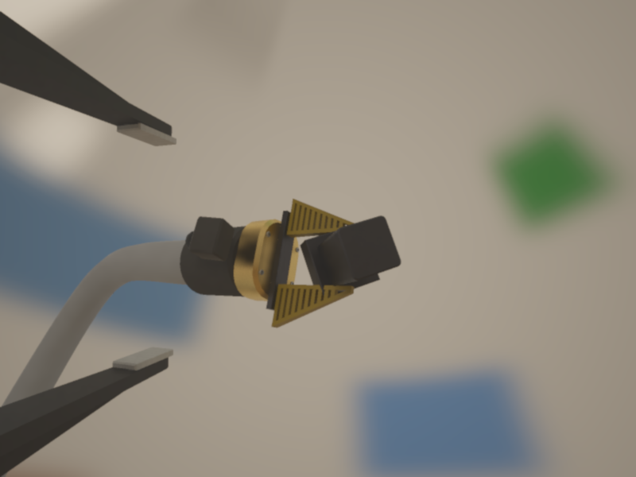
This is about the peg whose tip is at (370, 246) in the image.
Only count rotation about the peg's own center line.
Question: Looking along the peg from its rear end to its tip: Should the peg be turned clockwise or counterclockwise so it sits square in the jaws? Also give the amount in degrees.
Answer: Counterclockwise, 28 deg

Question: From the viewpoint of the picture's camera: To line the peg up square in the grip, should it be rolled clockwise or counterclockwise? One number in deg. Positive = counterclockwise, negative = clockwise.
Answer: -28

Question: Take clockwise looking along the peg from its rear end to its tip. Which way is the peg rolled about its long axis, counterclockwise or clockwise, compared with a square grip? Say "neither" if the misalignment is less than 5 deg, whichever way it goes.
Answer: Clockwise

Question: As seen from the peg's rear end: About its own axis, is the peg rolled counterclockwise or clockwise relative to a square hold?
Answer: Clockwise

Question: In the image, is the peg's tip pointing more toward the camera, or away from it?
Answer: Toward
